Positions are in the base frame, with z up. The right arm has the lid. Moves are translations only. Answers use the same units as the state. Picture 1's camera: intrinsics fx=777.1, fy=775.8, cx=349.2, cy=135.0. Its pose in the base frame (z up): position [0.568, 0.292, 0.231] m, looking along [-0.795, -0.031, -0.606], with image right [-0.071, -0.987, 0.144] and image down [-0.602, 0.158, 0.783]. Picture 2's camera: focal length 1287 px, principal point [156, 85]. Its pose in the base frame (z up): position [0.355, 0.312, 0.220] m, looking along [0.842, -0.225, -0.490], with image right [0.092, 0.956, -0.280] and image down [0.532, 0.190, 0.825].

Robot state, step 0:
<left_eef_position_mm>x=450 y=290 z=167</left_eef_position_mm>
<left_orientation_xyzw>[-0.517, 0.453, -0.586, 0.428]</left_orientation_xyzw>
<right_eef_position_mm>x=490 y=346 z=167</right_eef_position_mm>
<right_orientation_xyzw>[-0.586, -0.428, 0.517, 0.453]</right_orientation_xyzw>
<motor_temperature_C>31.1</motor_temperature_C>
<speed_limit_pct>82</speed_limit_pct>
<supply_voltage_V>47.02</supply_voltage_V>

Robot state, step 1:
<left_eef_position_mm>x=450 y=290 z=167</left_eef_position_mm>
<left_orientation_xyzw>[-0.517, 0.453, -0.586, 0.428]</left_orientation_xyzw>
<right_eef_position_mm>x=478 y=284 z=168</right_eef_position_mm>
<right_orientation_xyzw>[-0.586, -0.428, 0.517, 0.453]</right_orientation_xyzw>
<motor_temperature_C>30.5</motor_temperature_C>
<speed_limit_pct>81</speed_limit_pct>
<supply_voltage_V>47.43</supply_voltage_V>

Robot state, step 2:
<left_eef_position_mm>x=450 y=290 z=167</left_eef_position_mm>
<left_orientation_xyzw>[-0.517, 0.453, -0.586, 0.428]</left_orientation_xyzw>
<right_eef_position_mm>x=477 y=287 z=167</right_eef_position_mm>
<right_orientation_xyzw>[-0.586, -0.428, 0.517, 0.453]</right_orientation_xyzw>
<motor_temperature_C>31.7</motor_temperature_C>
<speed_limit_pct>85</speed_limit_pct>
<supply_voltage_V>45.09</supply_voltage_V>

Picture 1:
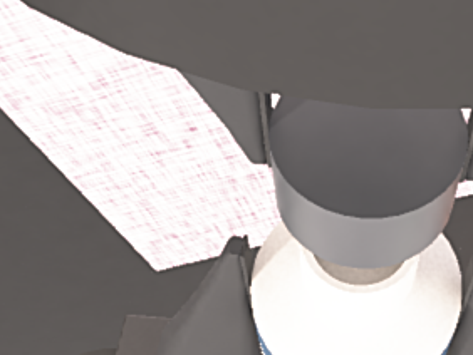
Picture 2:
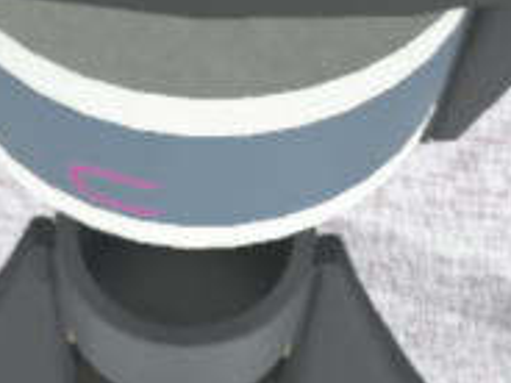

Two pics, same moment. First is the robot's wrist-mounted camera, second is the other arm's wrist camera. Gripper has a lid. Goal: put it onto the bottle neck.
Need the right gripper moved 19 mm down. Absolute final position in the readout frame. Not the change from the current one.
x=477 y=287 z=148

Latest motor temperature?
31.7 C

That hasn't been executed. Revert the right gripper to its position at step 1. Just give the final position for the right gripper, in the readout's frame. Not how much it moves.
x=478 y=284 z=168
